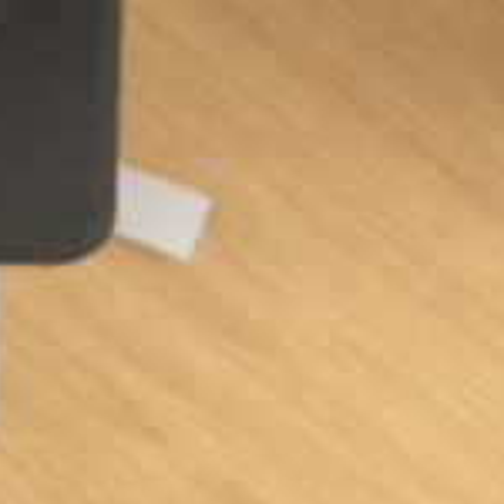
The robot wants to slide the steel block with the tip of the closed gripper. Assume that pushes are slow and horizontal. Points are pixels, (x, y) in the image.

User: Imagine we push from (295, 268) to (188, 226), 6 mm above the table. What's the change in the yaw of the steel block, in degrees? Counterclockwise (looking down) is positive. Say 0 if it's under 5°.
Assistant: 0

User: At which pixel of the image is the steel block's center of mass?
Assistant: (145, 208)

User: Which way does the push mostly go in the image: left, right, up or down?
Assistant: left
